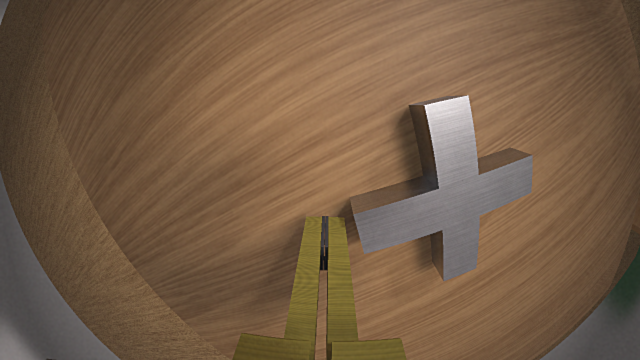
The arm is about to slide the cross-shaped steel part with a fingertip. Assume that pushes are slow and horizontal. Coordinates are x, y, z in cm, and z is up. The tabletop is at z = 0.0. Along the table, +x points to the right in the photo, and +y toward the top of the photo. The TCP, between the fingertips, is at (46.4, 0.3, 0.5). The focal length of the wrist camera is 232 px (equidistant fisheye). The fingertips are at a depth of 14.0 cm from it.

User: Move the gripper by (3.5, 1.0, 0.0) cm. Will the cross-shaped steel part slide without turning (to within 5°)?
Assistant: Yes
